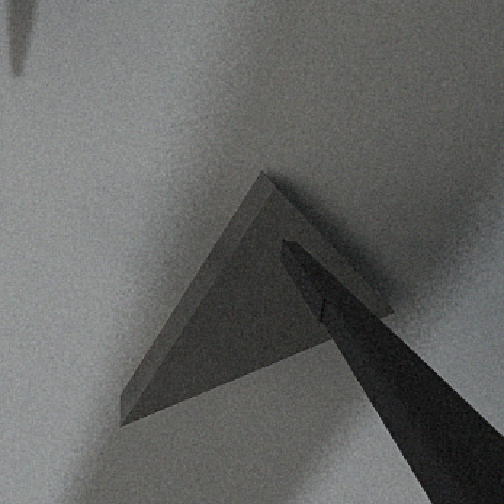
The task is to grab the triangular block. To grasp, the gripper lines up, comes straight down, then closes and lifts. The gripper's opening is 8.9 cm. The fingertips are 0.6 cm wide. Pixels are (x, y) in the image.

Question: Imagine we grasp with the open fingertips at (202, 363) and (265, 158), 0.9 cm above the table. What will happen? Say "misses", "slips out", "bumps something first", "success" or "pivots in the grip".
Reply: bumps something first
